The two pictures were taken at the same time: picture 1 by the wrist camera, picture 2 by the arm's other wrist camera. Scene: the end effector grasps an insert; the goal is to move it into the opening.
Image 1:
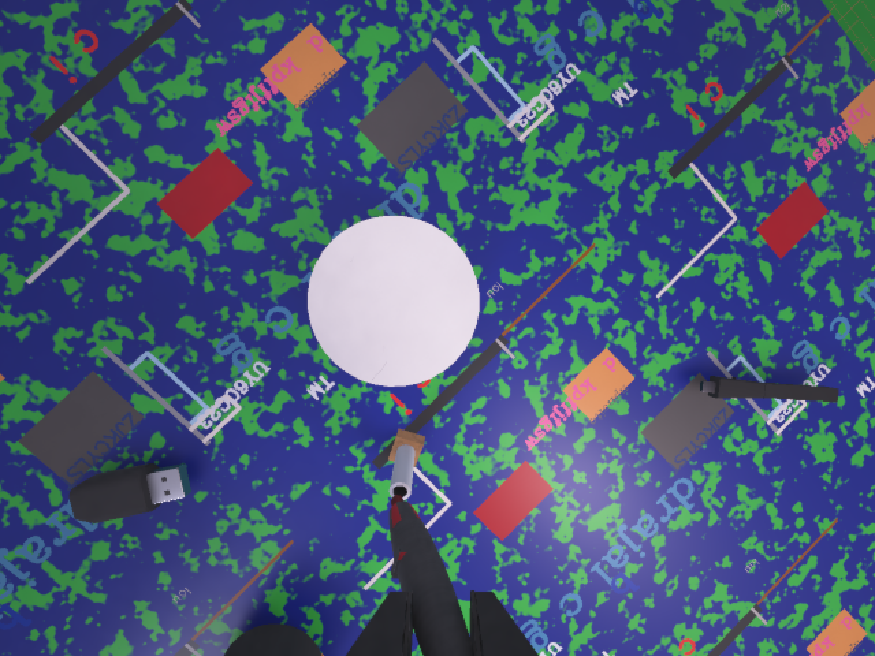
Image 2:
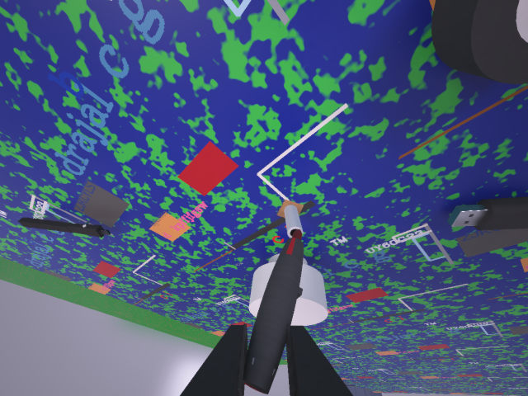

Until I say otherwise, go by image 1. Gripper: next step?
Swing the insert's rear end 16.7° to the left and 13.6° away from the viewer, pivoting on its tip. Shift the insert 1 mm to the right and 2 mm toward the viewer. Then slide it straight in.
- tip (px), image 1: (395,497)
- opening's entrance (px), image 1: (400,491)
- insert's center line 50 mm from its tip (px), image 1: (441,630)
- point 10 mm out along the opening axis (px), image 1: (396,514)
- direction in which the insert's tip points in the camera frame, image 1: [-0.32, -0.09, 0.94]
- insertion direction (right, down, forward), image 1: [0.00, -0.28, 0.96]
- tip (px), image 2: (298,230)
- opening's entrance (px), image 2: (295,233)
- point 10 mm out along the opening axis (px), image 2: (298,246)
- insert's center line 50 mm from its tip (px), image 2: (266,344)
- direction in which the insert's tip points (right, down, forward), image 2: [0.33, -0.59, 0.74]
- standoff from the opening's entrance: 1 mm
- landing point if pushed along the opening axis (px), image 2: (298,229)
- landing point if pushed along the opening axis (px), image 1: (396,496)
